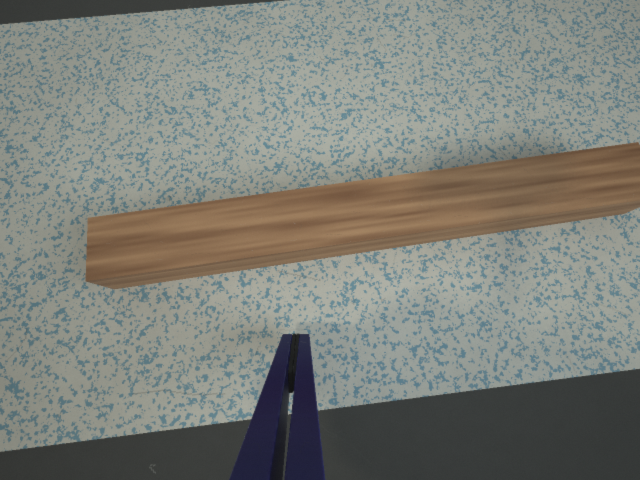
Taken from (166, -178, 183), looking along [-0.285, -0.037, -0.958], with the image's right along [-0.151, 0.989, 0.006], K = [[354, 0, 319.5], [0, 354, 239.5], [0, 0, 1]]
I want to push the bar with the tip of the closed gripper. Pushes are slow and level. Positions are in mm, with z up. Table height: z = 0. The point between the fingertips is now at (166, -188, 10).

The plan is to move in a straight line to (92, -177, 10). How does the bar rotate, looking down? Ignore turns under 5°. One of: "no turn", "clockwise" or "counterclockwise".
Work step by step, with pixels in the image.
The push goes from (296, 342) to (339, 202).
In the image, it goes mostly up.
The center of mass is at (376, 215).
The push's line passes left of the center of mass.
Pushing up, left of the center of mass, turns it clockwise.
Answer: clockwise
